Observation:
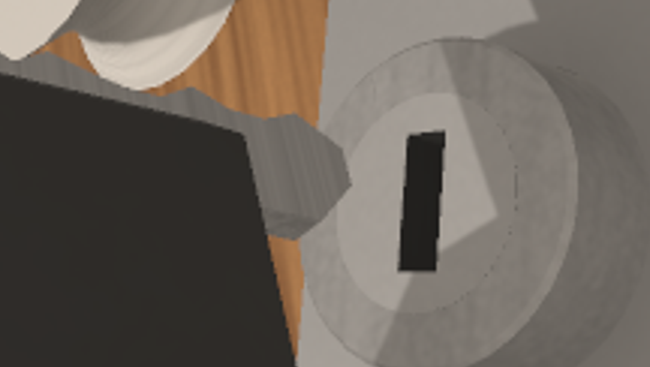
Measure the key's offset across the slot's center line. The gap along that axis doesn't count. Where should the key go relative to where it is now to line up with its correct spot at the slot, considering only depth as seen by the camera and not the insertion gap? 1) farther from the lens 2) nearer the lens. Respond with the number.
1

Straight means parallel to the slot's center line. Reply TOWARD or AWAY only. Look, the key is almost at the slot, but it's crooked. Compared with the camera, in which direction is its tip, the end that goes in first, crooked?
TOWARD

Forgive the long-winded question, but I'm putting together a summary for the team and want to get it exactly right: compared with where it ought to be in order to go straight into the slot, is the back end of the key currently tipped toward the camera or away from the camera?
Away

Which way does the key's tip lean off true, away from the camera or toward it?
Toward

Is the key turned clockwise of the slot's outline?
No.

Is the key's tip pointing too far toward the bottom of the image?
No
